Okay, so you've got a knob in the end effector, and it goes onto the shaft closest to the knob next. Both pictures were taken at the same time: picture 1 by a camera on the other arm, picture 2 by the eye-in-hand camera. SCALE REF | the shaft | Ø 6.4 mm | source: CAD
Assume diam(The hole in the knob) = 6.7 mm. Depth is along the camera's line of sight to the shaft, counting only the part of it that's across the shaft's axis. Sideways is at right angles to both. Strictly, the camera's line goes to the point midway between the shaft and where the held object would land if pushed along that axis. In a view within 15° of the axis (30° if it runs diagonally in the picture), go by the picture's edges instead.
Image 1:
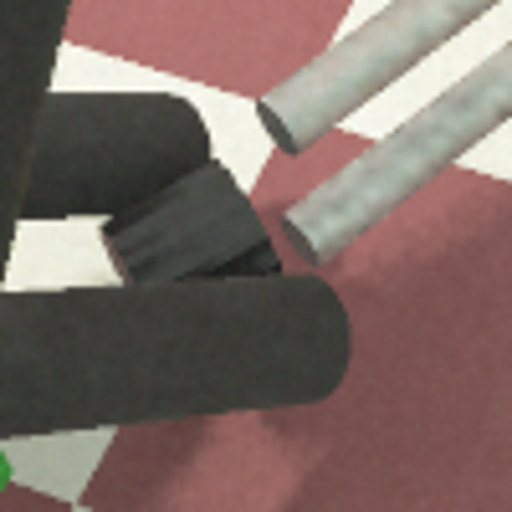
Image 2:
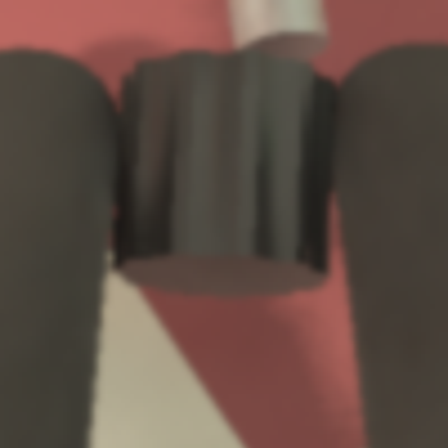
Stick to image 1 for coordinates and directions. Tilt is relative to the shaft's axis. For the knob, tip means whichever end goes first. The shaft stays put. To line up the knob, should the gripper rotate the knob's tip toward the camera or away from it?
Rotate the tip 7° away from the camera.
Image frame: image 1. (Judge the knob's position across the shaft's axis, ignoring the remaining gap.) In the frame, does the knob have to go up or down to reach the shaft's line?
It has to go down in the frame.
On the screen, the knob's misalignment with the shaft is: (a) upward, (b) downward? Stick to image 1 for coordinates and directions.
(a) upward
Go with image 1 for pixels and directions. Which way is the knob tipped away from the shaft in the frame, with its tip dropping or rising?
dropping
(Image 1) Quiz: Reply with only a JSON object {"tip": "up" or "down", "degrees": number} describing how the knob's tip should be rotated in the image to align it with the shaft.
{"tip": "up", "degrees": 7}
